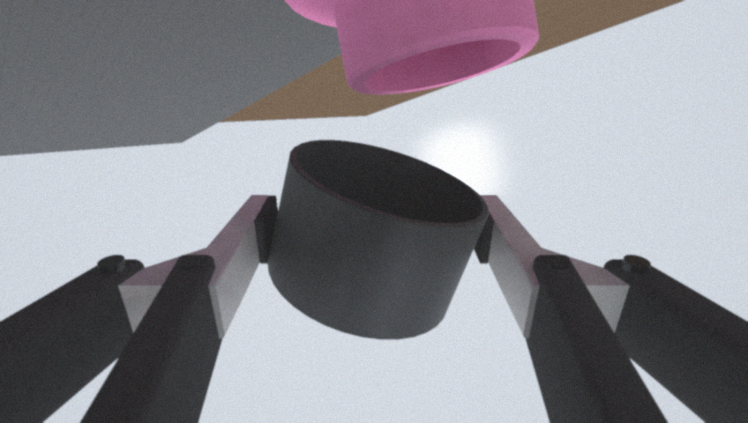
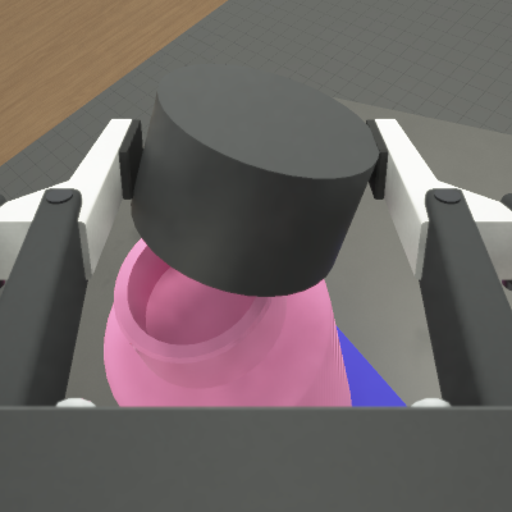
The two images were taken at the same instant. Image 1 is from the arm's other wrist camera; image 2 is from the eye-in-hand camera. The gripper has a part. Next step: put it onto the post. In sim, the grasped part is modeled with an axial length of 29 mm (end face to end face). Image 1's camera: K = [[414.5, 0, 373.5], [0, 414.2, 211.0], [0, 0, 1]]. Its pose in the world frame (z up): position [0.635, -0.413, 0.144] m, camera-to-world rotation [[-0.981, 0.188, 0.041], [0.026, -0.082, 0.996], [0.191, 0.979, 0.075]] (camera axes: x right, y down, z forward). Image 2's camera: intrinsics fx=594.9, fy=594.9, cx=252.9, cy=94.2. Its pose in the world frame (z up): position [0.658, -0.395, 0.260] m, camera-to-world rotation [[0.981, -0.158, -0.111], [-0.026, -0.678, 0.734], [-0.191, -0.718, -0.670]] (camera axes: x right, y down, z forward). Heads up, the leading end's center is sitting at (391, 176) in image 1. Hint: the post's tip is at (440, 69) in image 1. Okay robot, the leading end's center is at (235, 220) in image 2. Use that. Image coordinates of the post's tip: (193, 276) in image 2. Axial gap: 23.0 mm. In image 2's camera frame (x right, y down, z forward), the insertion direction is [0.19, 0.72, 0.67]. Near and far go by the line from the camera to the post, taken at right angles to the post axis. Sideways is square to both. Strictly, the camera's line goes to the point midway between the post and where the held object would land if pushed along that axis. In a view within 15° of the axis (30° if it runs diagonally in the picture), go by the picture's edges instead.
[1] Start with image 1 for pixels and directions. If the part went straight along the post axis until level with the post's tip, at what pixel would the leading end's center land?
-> (373, 82)
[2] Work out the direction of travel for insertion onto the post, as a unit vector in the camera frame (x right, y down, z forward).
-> [-0.19, -0.98, -0.08]
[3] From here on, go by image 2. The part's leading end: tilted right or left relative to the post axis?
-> left
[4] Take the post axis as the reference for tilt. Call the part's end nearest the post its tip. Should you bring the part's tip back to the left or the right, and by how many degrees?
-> The right, 32.0°
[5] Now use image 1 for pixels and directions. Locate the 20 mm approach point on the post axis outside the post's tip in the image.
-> (454, 151)
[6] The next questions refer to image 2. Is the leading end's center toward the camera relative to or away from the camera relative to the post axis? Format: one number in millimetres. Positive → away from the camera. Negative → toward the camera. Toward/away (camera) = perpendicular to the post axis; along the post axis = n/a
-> -6.4
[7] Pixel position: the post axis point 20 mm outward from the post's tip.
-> (172, 234)
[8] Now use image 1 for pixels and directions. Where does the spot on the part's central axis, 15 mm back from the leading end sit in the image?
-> (374, 228)
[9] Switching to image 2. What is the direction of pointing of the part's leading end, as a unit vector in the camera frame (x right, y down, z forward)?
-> [-0.27, 0.88, 0.38]
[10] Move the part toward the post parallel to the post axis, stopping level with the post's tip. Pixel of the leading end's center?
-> (253, 270)
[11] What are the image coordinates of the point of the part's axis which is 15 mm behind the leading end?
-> (252, 167)
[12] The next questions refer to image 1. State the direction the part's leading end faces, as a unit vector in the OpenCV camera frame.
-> [0.27, -0.88, -0.39]
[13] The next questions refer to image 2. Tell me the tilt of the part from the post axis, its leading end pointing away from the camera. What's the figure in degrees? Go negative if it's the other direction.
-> -8.6
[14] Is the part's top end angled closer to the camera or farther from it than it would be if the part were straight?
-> It's angled farther from the camera.
